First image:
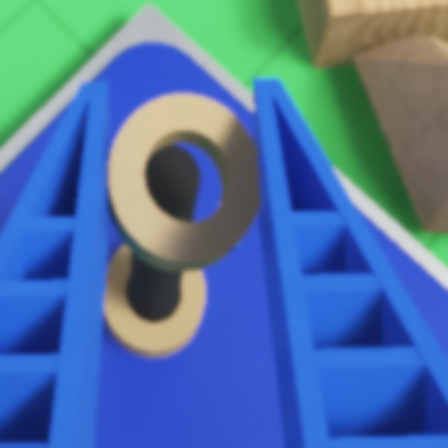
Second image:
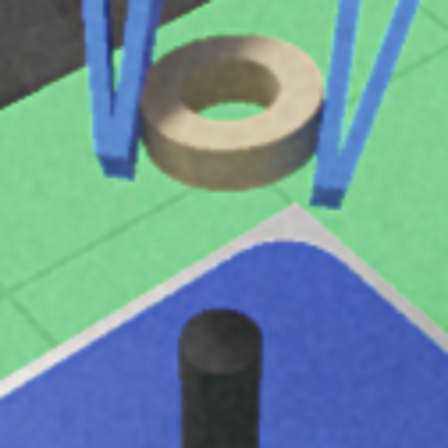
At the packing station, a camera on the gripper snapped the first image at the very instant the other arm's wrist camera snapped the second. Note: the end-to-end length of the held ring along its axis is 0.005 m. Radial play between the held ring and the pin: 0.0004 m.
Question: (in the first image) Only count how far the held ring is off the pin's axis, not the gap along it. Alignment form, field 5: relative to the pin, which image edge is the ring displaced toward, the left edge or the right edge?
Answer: Right edge
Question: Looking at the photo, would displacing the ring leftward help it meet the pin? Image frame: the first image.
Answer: Yes
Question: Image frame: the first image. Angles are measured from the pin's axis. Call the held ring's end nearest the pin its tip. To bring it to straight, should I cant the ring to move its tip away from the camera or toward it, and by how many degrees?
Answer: Tip toward the camera, 4.2°
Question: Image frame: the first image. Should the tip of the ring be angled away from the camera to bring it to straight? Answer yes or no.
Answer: no
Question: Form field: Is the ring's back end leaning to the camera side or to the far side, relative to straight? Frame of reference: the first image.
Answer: The back end leans 4.2° to the camera side.
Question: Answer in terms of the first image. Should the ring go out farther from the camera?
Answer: Yes
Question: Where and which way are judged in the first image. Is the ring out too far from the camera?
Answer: No
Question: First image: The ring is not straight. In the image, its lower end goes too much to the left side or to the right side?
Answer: left
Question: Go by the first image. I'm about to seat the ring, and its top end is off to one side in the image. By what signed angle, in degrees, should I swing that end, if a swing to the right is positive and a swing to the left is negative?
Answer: -5.6°
